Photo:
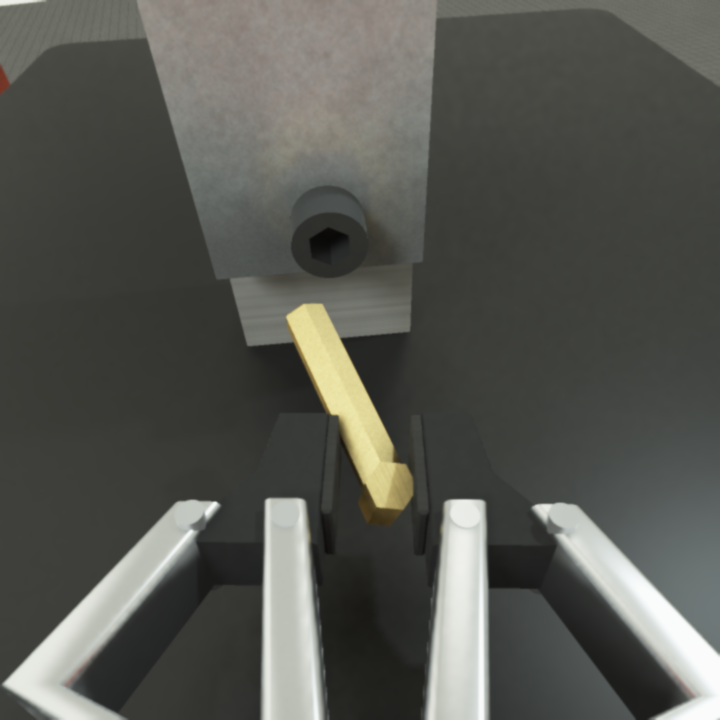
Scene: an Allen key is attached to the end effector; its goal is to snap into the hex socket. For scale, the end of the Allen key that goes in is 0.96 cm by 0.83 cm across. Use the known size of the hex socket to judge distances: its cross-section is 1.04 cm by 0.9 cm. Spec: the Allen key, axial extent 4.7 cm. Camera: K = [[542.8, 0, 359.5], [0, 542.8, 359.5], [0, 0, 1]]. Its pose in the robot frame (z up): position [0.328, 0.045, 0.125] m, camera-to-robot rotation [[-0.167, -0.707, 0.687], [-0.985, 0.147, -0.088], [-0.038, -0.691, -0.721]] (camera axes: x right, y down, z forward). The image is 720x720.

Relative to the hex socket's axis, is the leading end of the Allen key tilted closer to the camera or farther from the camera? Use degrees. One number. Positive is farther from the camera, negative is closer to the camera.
-20

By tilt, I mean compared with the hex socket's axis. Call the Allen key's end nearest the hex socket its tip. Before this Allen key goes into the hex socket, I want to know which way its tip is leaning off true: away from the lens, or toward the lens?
Toward the lens

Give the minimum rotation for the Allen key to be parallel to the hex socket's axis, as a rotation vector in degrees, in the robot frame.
[2, 20, -20]

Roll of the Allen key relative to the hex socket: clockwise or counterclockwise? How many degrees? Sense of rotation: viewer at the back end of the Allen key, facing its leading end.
1 degree clockwise

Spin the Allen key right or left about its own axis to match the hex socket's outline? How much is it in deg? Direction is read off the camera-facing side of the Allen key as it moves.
1 degree left

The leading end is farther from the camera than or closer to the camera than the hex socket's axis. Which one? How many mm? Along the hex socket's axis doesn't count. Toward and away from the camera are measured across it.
7.9 mm farther

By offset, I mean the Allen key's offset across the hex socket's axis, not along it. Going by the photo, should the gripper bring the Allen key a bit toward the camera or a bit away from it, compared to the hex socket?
A bit toward the camera, 7.9 mm.

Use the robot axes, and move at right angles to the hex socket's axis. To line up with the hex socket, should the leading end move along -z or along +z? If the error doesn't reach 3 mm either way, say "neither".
+z

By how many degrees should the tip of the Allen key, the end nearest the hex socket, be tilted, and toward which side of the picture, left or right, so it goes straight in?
20° to the right

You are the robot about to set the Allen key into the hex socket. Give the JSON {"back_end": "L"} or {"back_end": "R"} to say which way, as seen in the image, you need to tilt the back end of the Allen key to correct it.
{"back_end": "L"}

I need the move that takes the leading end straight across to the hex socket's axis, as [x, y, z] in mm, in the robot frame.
[-0.6, -7.1, 7.6]

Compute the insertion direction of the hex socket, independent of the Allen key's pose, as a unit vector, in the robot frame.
[1.00, -0.08, 0.00]

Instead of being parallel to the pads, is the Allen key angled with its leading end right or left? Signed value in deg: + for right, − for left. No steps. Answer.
-26
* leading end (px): (303, 313)
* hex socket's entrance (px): (330, 246)
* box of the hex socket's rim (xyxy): [309, 228, 350, 264]
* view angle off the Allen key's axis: 62 degrees
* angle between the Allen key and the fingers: 37 degrees
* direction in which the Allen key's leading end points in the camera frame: [-0.42, -0.83, 0.36]
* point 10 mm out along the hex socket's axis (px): (332, 273)
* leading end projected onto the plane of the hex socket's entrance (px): (302, 276)
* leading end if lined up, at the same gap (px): (333, 283)
